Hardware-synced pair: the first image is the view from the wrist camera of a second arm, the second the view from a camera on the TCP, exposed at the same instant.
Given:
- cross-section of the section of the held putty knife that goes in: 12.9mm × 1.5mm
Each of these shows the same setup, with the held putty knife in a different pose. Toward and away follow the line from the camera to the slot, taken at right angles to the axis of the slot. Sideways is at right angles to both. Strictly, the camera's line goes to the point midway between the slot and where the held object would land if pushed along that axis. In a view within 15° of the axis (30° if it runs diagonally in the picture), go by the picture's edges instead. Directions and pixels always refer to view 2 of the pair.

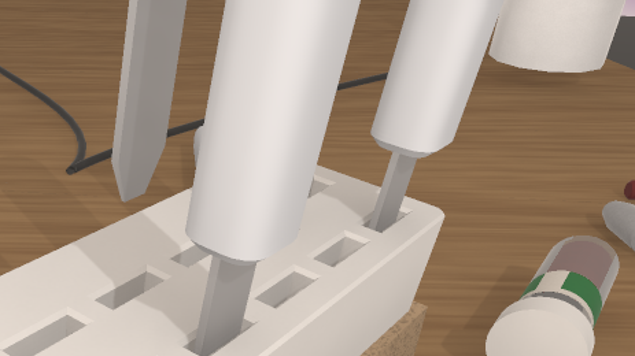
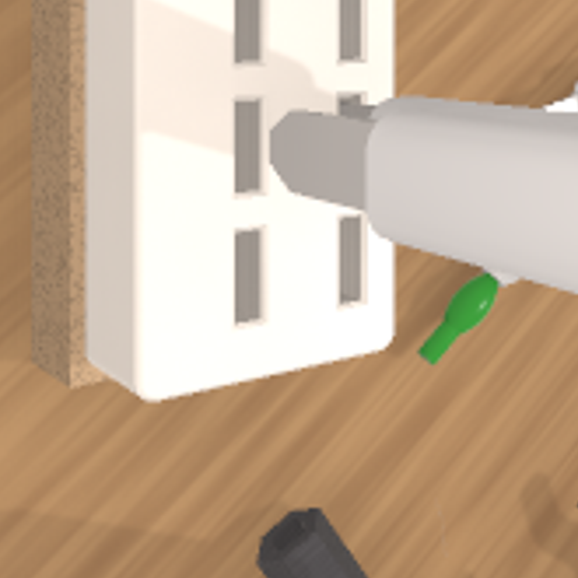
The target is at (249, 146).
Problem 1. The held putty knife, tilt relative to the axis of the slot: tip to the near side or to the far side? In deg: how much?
0°

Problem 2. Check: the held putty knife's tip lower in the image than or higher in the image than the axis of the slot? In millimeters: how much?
0.7 mm higher

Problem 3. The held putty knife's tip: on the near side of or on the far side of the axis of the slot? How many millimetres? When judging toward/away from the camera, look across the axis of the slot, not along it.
3.5 mm to the near side

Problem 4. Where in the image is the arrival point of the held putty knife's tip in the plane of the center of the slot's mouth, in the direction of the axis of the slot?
(231, 138)

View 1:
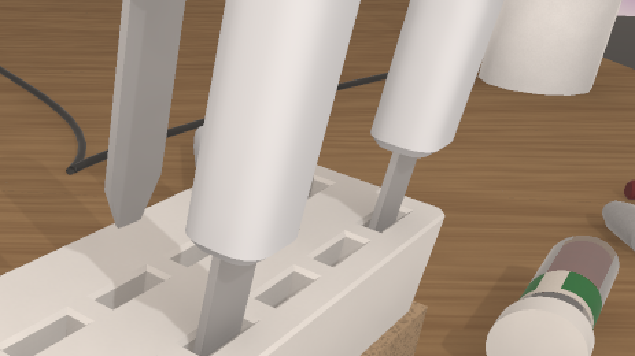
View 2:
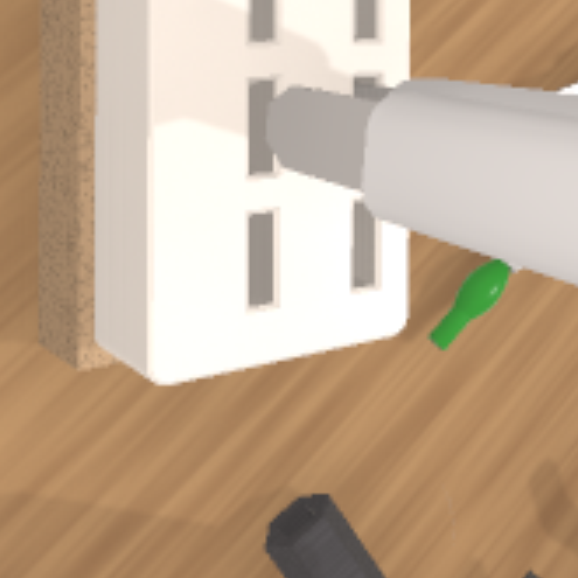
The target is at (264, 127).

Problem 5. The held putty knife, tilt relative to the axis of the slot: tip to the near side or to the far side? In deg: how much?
1° to the near side

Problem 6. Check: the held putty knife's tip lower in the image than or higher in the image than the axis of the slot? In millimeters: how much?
1.2 mm higher

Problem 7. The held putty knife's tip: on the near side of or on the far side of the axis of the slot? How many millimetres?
4.3 mm to the near side

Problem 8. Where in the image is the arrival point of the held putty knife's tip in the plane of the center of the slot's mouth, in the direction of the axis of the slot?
(241, 116)

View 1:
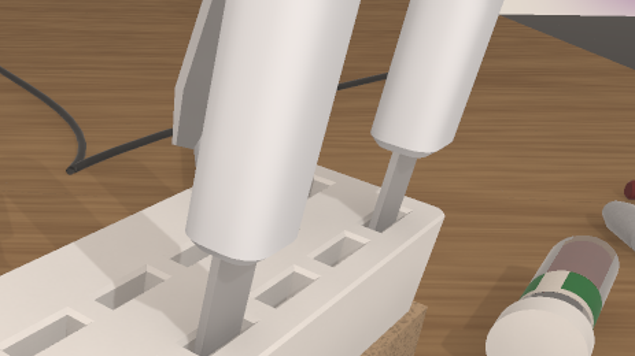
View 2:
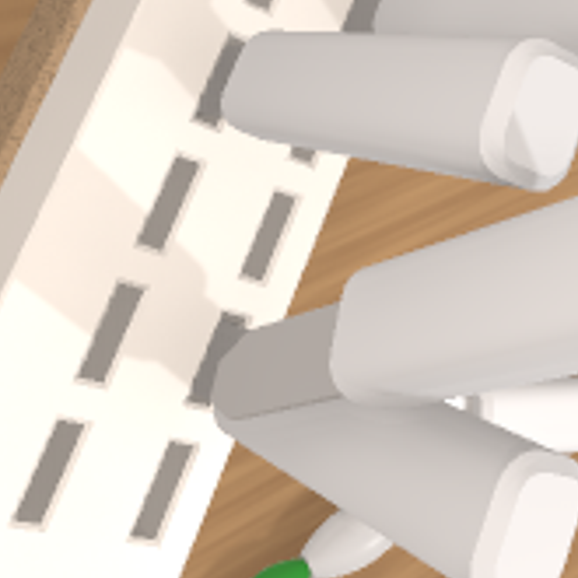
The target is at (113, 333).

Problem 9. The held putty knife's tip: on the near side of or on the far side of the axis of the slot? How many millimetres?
6.0 mm to the far side

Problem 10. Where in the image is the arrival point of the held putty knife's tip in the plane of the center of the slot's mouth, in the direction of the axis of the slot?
(148, 342)

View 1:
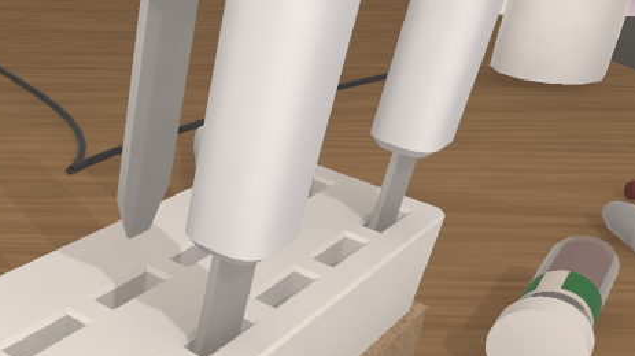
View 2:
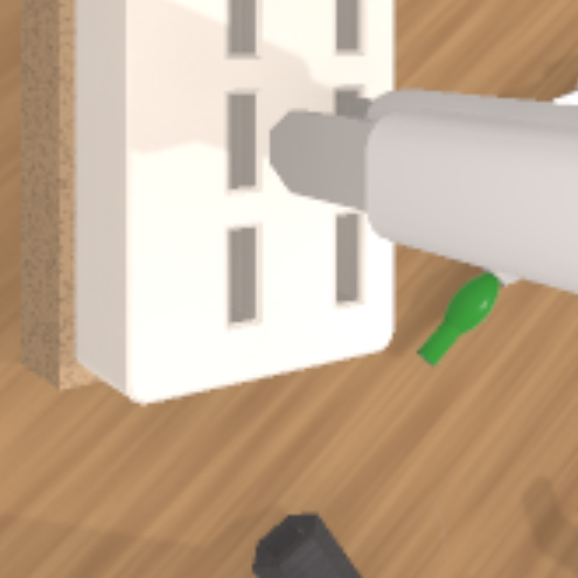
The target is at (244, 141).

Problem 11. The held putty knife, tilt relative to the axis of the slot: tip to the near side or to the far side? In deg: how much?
0°

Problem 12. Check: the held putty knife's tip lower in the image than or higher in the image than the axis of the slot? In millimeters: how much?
0.0 mm

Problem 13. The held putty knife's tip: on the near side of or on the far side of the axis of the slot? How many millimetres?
0.0 mm

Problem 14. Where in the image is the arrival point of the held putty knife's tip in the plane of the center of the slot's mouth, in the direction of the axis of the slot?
(244, 141)

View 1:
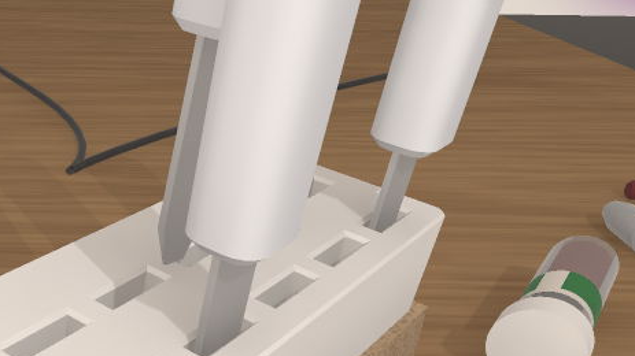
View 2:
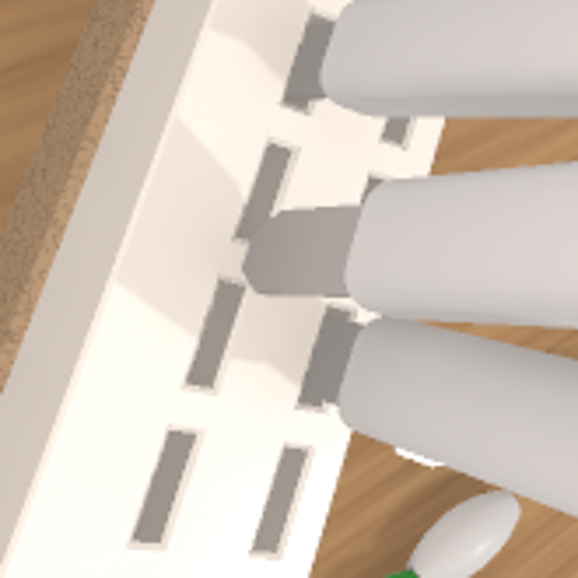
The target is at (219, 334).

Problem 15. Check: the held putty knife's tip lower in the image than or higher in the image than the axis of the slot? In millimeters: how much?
13.0 mm higher

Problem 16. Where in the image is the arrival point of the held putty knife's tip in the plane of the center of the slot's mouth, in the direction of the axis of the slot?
(247, 252)
